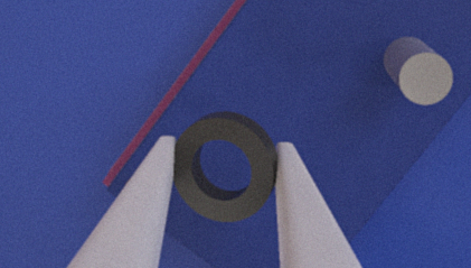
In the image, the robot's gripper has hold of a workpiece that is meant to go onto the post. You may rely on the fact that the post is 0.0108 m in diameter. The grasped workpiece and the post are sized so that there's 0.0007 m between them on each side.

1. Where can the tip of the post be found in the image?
[425, 78]

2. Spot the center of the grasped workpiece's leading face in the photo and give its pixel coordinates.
[228, 161]

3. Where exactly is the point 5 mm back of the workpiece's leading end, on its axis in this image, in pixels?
[221, 170]

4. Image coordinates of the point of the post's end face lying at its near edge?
[419, 53]

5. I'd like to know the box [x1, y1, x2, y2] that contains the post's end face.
[399, 52, 452, 104]

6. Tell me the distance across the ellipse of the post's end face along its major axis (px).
54 px

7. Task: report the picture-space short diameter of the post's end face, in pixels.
51 px

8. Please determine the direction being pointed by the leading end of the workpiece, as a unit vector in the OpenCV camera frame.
[0.27, -0.12, 0.95]

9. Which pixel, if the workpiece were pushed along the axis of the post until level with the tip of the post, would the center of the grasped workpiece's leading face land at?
[230, 153]

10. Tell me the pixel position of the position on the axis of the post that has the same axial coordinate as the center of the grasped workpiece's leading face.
[431, 84]

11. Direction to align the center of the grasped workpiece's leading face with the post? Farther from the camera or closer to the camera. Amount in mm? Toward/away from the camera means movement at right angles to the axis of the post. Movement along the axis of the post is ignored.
closer, 4.0 mm

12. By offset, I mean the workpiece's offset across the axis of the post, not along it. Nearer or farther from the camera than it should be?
farther

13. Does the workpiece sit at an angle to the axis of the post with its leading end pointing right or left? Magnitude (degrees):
right, 13°

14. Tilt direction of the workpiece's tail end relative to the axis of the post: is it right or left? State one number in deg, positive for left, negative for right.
+13

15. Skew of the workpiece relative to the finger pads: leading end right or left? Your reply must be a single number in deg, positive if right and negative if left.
+16

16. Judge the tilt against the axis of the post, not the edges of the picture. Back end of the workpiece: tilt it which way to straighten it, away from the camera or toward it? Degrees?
Away from the camera, 4°

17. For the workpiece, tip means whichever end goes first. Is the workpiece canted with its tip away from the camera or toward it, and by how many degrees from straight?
Tip away from the camera, 4°
